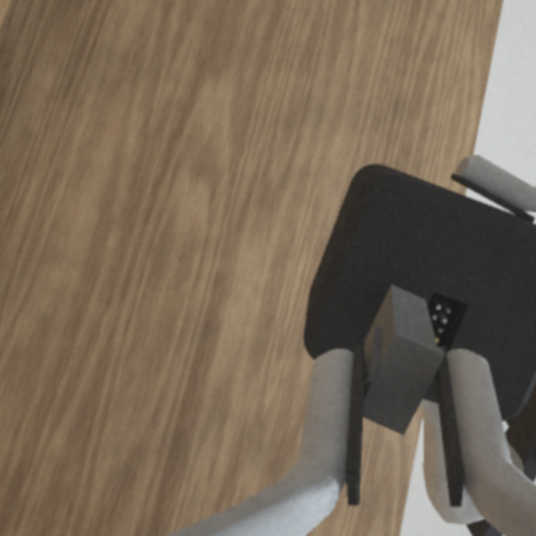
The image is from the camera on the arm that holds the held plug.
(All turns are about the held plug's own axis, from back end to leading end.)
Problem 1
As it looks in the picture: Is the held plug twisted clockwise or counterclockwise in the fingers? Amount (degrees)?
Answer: clockwise, 25 degrees

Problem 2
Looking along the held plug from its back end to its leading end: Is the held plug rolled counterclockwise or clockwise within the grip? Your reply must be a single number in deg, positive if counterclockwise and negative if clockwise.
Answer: -25

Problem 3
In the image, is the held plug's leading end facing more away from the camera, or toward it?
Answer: away
